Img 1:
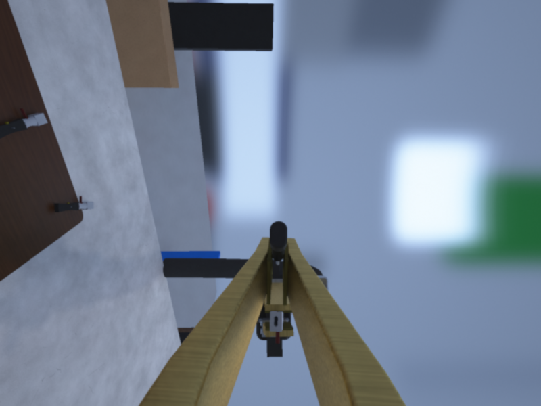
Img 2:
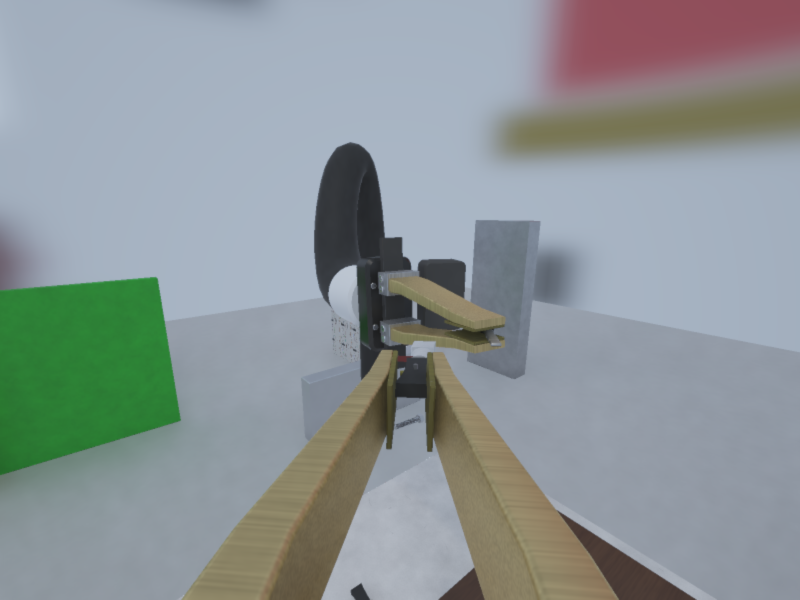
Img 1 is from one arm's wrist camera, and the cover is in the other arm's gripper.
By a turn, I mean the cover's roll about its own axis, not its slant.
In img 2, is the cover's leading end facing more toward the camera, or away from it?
away
